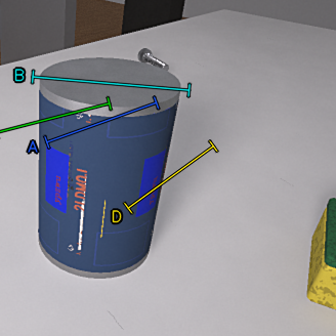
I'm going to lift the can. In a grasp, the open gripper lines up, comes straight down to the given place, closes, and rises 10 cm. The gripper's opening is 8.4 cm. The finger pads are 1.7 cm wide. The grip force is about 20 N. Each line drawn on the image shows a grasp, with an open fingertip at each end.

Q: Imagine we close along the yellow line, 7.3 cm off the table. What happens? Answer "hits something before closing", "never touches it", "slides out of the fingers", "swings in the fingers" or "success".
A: never touches it
